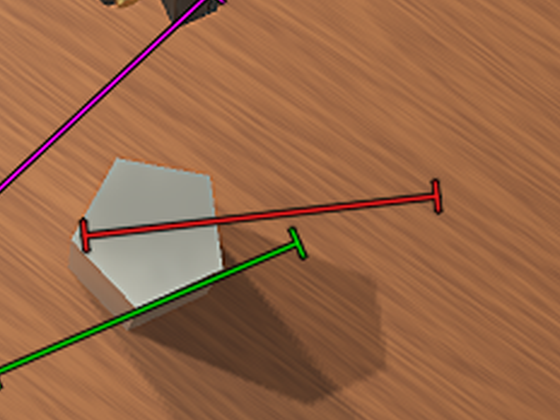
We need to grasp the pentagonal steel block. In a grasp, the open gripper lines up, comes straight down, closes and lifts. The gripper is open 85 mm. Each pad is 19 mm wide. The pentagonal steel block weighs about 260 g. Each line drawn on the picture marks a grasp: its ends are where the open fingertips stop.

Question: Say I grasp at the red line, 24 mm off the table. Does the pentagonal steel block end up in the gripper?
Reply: No
